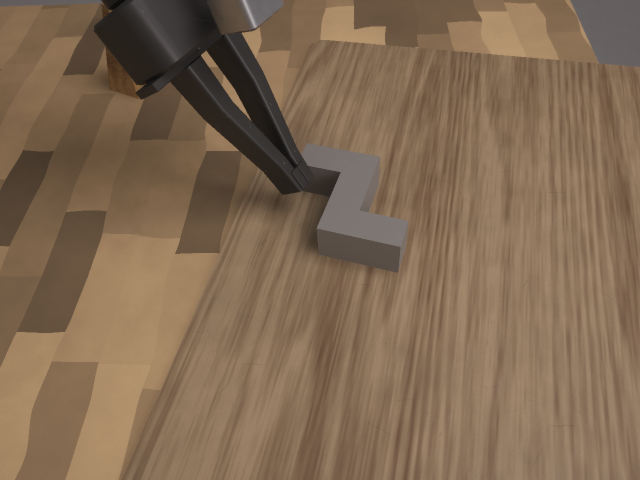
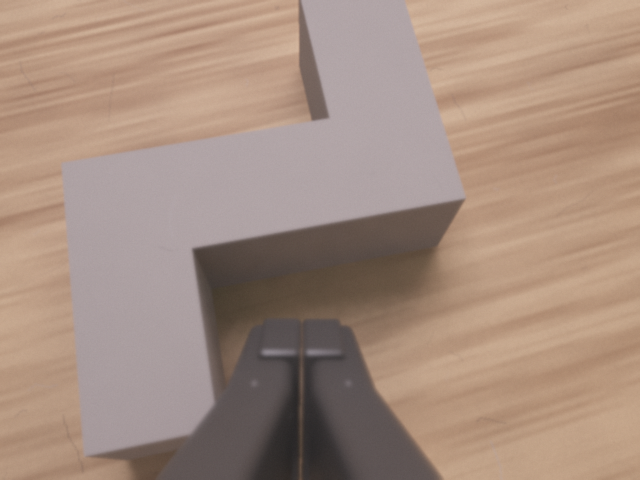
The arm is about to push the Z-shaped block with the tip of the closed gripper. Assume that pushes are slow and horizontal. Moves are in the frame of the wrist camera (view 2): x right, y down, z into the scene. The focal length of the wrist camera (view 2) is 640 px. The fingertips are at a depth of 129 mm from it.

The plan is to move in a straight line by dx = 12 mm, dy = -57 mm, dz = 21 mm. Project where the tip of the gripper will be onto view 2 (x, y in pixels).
(357, 117)

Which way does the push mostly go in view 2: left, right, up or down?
up

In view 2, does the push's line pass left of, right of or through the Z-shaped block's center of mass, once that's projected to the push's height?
Right of it

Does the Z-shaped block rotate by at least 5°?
Yes

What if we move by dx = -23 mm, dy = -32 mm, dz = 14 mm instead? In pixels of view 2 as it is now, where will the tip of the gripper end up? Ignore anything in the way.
(201, 220)

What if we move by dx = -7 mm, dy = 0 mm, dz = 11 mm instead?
(272, 367)

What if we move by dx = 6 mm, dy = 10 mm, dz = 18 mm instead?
(328, 405)

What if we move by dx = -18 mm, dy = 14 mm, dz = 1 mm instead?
(214, 446)

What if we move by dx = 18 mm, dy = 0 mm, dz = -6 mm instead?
(394, 385)

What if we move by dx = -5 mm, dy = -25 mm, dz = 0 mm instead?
(278, 253)

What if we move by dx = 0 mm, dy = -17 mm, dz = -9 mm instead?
(300, 296)
